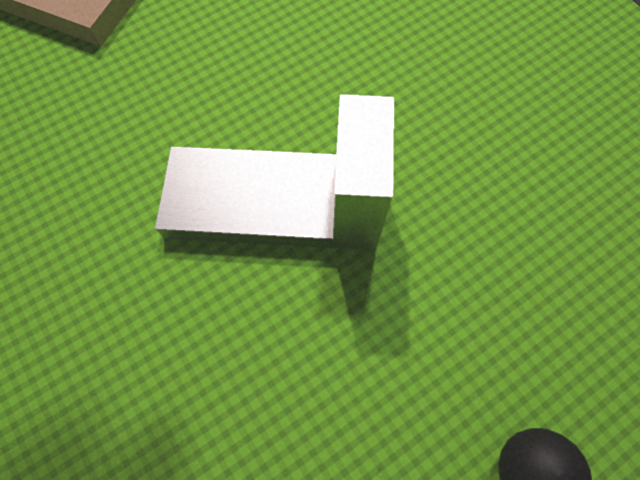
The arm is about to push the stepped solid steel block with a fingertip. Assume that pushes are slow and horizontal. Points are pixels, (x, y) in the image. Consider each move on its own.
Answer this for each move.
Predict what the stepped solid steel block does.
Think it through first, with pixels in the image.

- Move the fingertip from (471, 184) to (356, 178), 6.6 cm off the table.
Center of mass: (306, 188)
Looking along the push, its line passes 1.5 cm left of the center of mass.
Pushing on the left turns it clockwise.
Answer: It slides, and turns clockwise by about 5° (seen from above).

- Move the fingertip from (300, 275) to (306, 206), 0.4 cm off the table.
Center of mass: (306, 188)
Looking along the push, its line passes 0.1 cm left of the center of mass.
That leaves almost no lever to turn it.
Answer: It slides along with almost no turn.
